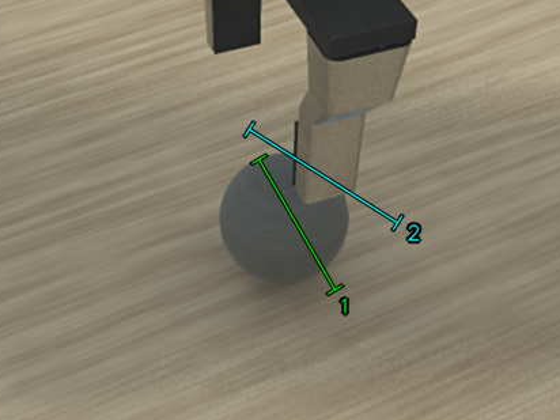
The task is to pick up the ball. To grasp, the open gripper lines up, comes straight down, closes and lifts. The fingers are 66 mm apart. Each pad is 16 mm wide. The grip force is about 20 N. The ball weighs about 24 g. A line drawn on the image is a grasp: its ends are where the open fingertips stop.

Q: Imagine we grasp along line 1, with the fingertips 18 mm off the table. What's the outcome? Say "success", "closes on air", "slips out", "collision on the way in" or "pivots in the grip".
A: success
